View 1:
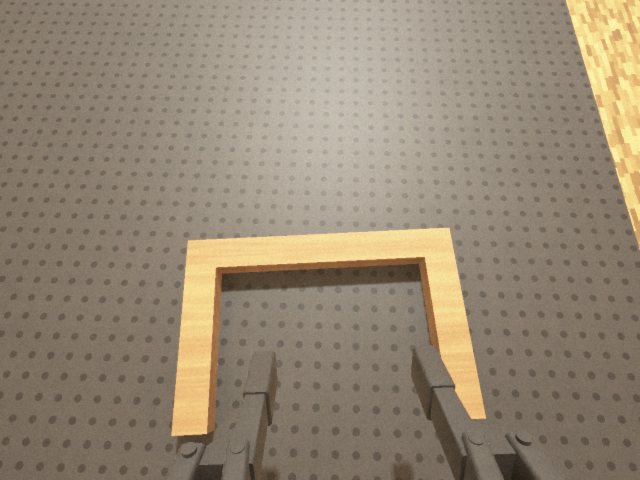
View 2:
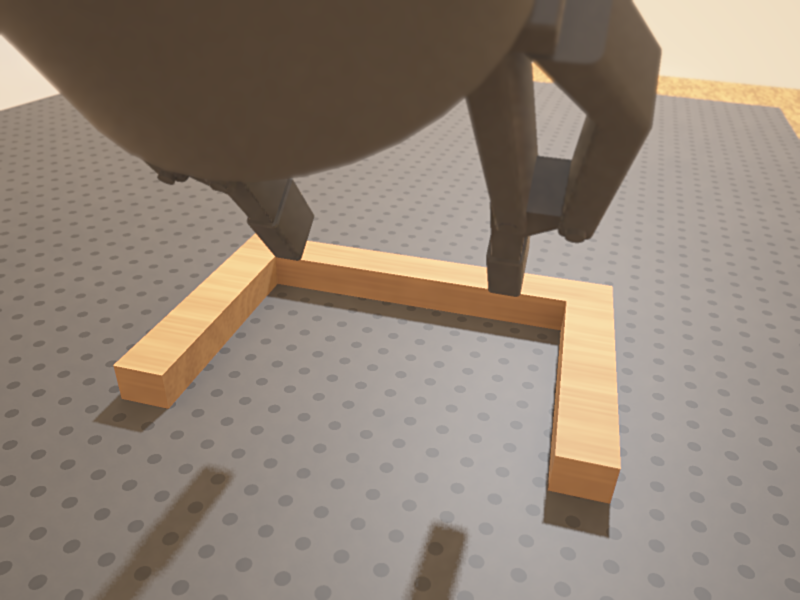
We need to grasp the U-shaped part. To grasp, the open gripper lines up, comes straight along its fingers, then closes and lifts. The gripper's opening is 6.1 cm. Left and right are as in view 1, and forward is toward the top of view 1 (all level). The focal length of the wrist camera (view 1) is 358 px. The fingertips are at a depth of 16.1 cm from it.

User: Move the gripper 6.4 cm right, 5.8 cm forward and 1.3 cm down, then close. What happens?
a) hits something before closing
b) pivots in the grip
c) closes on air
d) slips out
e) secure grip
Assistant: c
